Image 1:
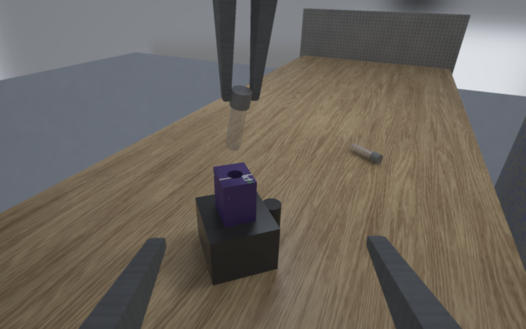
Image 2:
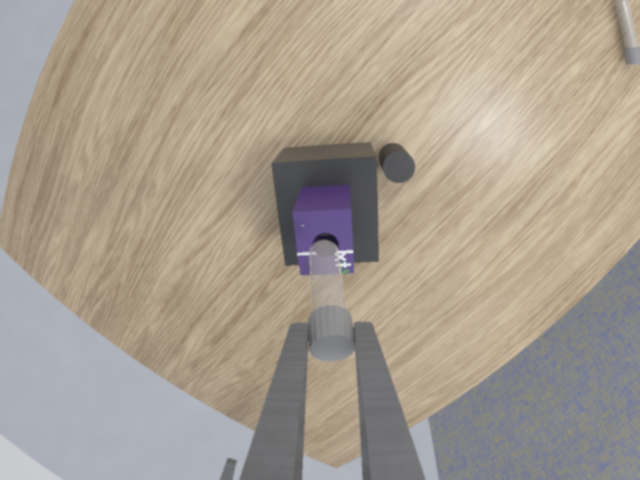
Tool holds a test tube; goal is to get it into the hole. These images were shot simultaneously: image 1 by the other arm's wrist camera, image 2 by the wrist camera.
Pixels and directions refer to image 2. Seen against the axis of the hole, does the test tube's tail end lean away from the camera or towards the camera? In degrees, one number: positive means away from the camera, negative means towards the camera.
11.6
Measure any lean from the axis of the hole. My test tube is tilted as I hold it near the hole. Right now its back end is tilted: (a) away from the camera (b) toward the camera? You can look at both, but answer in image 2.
a
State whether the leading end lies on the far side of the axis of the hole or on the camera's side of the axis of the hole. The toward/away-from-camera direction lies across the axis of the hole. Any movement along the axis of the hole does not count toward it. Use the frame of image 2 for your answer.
Camera's side
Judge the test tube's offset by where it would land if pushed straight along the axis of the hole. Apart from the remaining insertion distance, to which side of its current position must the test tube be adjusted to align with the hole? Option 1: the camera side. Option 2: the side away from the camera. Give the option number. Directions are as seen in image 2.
2
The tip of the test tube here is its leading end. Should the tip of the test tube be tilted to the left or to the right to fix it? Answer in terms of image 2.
The tip should be tilted to the right.
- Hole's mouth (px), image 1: (235, 174)
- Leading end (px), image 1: (232, 146)
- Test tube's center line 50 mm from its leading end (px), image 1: (241, 92)
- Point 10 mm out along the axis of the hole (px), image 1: (234, 163)
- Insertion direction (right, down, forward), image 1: [-0.02, 0.88, 0.48]
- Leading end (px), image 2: (323, 250)
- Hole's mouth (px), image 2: (325, 244)
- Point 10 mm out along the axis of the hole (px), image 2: (324, 254)
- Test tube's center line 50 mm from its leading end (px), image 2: (332, 345)
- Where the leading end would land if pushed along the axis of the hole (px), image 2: (325, 229)
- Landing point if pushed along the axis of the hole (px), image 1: (233, 169)
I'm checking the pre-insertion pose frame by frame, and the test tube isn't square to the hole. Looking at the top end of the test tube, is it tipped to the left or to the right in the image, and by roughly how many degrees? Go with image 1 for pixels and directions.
To the right, about 8.5°
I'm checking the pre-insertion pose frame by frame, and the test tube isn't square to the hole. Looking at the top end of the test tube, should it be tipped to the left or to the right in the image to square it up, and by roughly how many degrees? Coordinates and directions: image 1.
To the left, about 8.5°
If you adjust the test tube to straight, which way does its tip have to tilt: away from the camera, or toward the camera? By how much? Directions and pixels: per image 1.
Toward the camera, 10.9 degrees
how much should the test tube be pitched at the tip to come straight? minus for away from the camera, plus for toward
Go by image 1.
+10.9°
